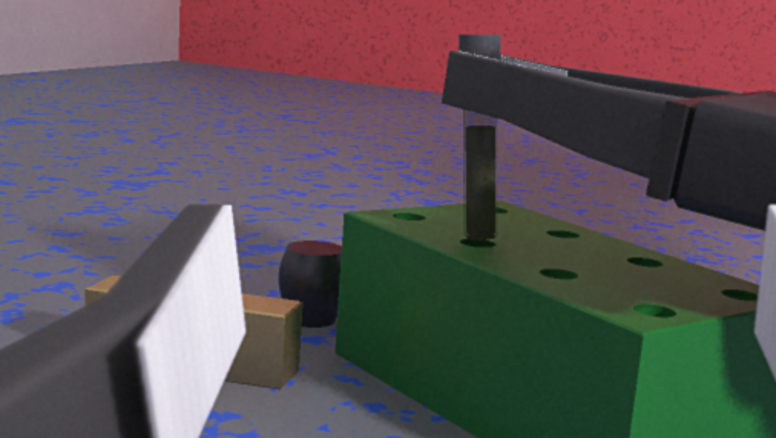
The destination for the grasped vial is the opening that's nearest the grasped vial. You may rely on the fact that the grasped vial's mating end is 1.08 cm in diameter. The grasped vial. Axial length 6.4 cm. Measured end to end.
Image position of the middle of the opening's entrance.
(477, 243)

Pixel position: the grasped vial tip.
(480, 237)

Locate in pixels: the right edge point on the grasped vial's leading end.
(496, 237)

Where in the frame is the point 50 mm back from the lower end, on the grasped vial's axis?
(480, 79)

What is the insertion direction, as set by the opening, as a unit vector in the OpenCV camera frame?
[-0.10, 0.97, 0.24]

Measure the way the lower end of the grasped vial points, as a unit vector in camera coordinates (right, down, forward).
[0.00, 0.98, 0.21]

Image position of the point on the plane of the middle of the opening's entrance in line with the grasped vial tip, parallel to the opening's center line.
(480, 242)
